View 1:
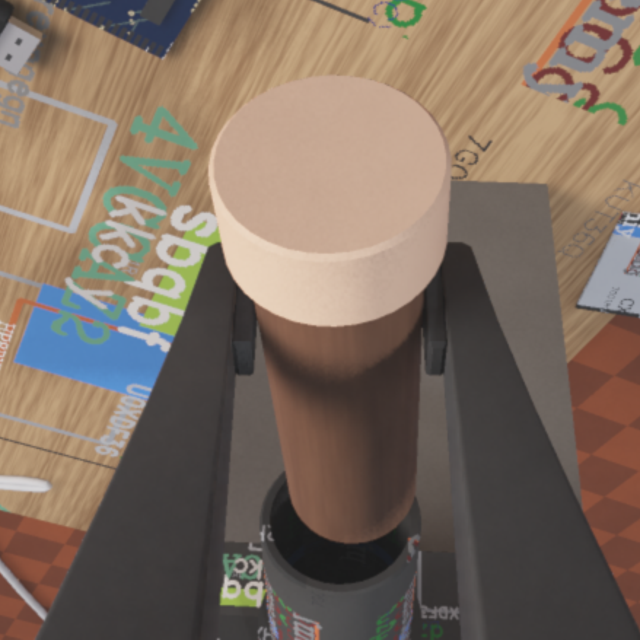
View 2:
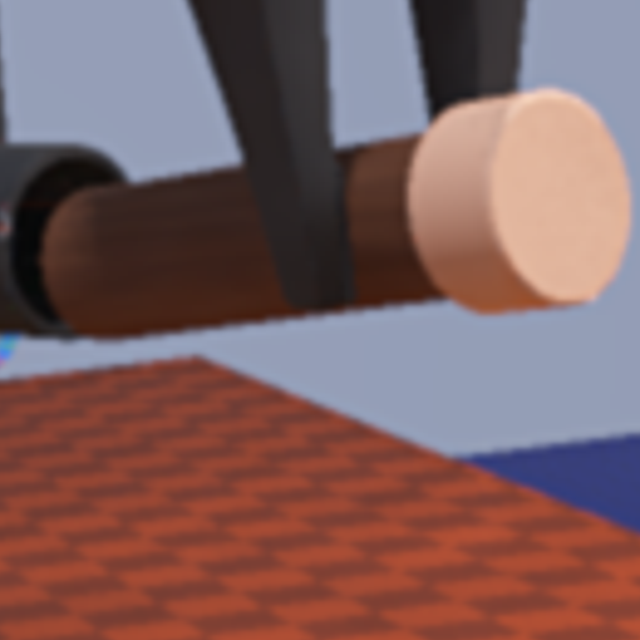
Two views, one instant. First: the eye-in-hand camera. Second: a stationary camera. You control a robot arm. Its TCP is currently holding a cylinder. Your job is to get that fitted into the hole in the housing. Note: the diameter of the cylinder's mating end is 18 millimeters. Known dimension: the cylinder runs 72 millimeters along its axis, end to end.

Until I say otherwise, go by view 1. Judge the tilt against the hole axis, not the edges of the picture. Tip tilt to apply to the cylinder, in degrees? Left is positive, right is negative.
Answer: +2.1°

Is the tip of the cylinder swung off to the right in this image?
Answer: Yes.

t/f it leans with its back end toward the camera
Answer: true

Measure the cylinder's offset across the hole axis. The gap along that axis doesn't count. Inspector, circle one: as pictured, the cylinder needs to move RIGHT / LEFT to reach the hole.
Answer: Left

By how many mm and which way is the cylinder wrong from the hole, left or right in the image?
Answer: 2 mm right

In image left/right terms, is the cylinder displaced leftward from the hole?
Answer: No

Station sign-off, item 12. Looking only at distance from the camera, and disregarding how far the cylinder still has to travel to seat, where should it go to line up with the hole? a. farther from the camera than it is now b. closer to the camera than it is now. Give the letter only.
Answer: b
